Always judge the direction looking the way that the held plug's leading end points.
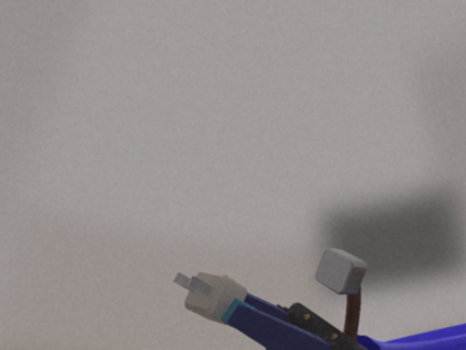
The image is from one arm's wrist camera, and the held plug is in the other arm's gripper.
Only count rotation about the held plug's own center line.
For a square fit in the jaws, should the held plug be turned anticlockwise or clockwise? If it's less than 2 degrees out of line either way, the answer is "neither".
Anticlockwise
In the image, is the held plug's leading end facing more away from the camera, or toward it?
Toward
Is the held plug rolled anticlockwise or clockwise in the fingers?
Clockwise
